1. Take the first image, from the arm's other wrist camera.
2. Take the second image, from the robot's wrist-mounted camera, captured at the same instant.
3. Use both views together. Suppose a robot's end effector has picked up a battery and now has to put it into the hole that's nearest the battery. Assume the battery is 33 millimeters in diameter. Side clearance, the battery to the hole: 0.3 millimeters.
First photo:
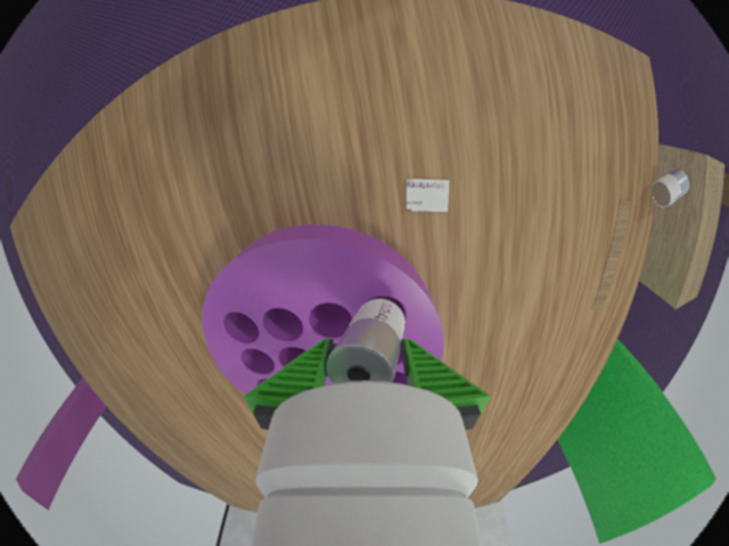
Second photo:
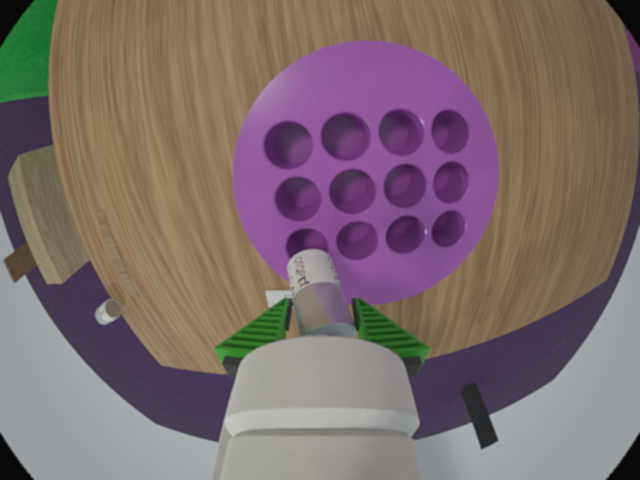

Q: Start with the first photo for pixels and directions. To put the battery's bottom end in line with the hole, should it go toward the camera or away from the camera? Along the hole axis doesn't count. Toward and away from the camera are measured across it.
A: Away
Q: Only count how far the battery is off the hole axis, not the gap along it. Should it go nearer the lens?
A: No
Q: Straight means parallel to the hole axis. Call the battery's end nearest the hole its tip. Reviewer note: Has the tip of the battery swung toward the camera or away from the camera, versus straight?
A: The tip has swung 13° away from the camera.
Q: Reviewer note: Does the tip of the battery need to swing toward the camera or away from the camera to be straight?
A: The tip needs to swing 13° toward the camera.
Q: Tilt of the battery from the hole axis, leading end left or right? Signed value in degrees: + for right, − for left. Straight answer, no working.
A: 11
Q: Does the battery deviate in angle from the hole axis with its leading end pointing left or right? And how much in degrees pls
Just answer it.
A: Right, 11°
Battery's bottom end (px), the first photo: (380, 321)
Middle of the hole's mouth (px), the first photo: (382, 316)
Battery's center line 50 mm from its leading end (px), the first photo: (364, 362)
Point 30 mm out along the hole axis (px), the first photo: (385, 343)
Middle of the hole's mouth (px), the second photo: (307, 248)
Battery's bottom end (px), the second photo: (309, 266)
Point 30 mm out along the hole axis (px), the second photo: (304, 270)
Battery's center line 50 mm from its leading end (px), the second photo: (324, 323)
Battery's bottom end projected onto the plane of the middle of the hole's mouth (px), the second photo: (310, 255)
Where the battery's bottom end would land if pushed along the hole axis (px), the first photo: (379, 309)
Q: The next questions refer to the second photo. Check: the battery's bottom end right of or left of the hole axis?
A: Right
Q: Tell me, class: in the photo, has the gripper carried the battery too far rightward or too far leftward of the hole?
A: It has carried it too far rightward.
